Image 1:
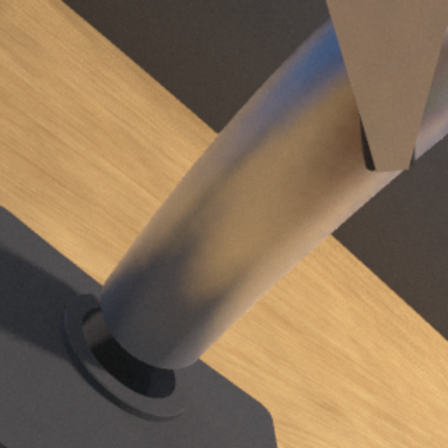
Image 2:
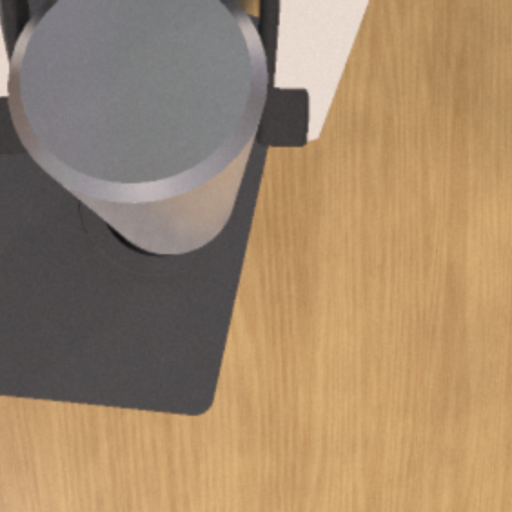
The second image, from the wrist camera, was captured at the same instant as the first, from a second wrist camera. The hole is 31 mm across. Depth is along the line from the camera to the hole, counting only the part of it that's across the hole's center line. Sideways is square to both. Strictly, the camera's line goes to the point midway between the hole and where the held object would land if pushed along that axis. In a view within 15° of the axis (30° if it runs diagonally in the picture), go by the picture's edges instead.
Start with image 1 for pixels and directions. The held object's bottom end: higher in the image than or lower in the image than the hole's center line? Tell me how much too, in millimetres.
higher, 1 mm
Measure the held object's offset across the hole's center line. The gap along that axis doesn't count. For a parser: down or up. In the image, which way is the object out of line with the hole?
up
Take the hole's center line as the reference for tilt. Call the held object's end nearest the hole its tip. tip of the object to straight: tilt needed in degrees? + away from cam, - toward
-20°
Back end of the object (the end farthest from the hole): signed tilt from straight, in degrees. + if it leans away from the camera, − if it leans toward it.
-20°
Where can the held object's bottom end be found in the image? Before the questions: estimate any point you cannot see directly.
[152, 319]
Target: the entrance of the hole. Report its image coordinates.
[130, 351]
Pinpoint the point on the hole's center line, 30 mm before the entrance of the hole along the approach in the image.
[205, 270]
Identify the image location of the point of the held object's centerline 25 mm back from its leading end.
[204, 258]
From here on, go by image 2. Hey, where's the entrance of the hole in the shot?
[160, 197]
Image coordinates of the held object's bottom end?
[170, 192]
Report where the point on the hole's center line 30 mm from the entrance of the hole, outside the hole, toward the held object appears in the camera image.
[193, 202]
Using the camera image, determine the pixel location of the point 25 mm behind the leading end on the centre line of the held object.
[165, 175]
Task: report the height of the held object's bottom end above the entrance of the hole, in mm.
11 mm
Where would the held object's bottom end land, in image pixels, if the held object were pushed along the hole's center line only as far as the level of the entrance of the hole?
[159, 191]
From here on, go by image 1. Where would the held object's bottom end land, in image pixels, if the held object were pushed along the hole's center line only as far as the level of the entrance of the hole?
[125, 349]
